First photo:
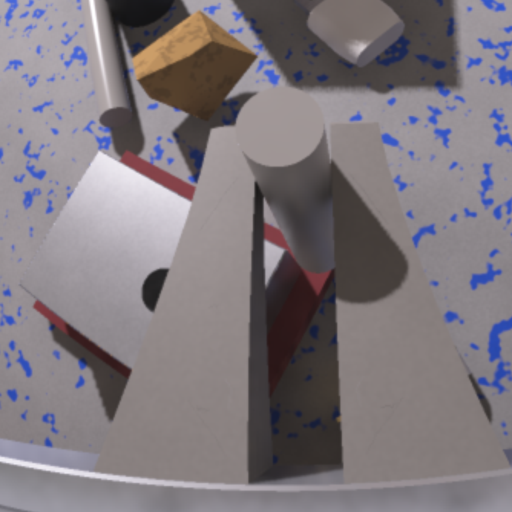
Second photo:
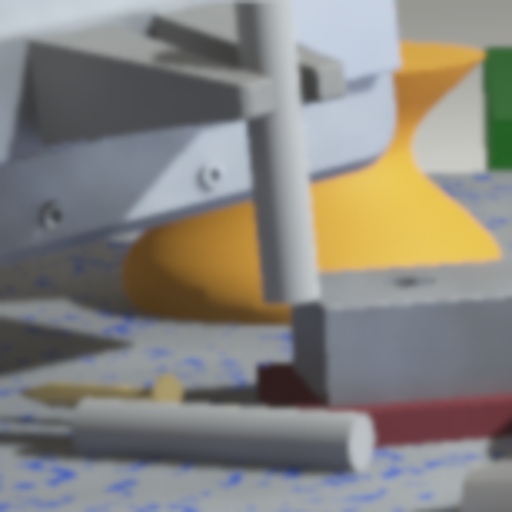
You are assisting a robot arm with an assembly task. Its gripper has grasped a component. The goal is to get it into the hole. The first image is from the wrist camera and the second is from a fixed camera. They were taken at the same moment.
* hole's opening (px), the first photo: (163, 291)
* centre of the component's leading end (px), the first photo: (318, 248)
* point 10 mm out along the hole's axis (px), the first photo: (142, 280)
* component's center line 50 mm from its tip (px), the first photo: (280, 127)
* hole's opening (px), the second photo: (407, 281)
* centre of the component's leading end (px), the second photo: (291, 298)
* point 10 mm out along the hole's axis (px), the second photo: (405, 225)
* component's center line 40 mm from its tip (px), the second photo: (268, 60)
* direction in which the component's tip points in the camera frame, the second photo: [0.06, 0.97, 0.23]
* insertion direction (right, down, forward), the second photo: [0.02, 0.98, 0.18]
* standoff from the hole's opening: 2.5 mm
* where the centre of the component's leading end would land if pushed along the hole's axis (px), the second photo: (291, 312)
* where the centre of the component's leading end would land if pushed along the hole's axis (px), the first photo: (320, 251)
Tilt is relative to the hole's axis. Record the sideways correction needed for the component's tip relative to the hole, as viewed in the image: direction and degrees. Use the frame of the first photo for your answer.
Right, 4°
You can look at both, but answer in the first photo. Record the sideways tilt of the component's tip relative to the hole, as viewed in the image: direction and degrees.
Left, 4°
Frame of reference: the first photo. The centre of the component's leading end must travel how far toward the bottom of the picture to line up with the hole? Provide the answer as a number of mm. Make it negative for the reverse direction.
+8.5
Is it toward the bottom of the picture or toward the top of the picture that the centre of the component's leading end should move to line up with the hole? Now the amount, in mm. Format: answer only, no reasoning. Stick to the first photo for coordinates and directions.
down, 8.5 mm
